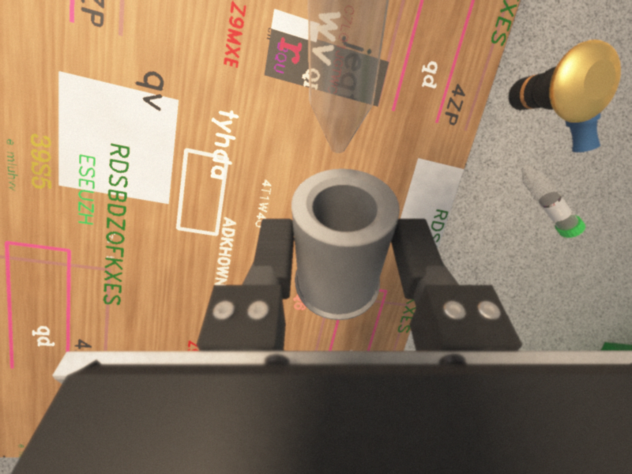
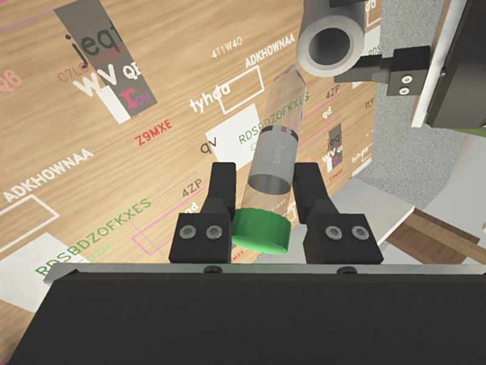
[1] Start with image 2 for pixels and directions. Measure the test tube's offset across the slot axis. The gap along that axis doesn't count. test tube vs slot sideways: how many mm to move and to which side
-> 17.6 mm, right

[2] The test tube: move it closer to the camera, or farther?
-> Closer
